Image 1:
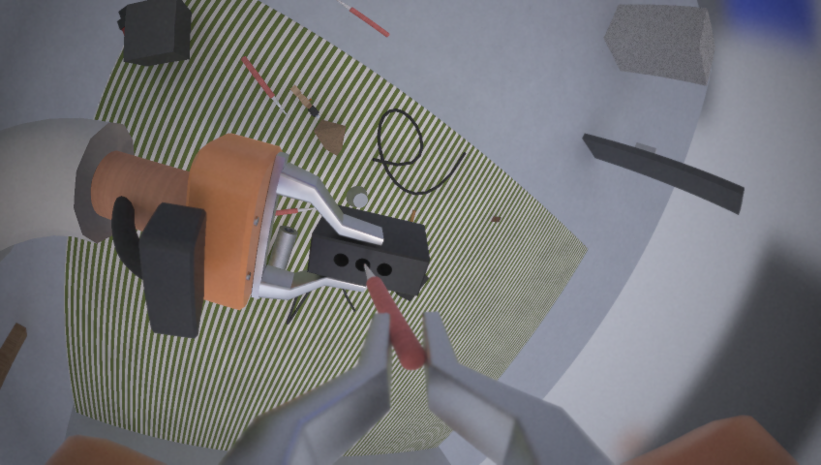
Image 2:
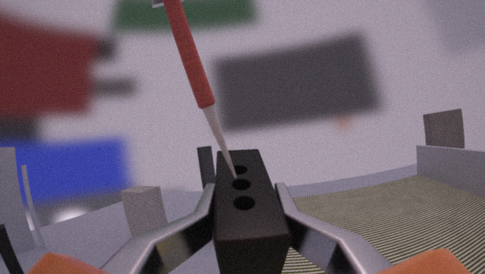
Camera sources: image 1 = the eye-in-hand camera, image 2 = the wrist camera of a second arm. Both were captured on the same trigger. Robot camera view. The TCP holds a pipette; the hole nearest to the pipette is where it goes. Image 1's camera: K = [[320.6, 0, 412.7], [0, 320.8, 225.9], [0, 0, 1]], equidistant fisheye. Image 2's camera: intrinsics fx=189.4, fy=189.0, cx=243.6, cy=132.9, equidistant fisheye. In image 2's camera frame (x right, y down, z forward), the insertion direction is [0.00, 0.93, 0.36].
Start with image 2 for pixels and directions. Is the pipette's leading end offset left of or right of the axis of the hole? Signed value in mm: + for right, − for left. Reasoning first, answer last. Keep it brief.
Tip at (235, 177), hole at (241, 184)
Gap along the axis ≈ 3.1 mm
Pushed straight in, it lands at (235, 183)
Its miss has a component of 5.4 px left
Scale that way ≈ 2.24 px/mm
Offset = 5.4 / 2.24 = 2.4 mm
Answer: -2.4
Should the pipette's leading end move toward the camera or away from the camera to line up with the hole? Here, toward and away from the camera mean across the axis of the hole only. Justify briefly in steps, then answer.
Image 2: tip at (235, 177), hole at (241, 184)
Image 1: tip at (364, 264), hole at (362, 265)
Let g be the gap along the axis, d the offset away from image 2's camera, and s the offset to the right in image 2
s ≈ -2.4 mm
In image 2 it looks 3.0 mm out along the axis: 0.8 g + 0.6 d + 0.01 s = 3.0
In image 1 it looks 1.1 mm across the axis (right is positive): 1.0 d - 0.08 s = 1.1
Solving: g = 3.1 mm, d = 0.9 mm
Answer: toward
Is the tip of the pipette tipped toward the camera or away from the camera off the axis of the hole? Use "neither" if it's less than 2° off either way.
toward
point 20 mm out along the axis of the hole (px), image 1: (358, 285)
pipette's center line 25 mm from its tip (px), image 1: (371, 278)
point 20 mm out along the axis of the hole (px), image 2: (240, 143)
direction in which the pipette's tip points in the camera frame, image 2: [0.33, 0.92, 0.22]
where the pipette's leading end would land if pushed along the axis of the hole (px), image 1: (365, 261)
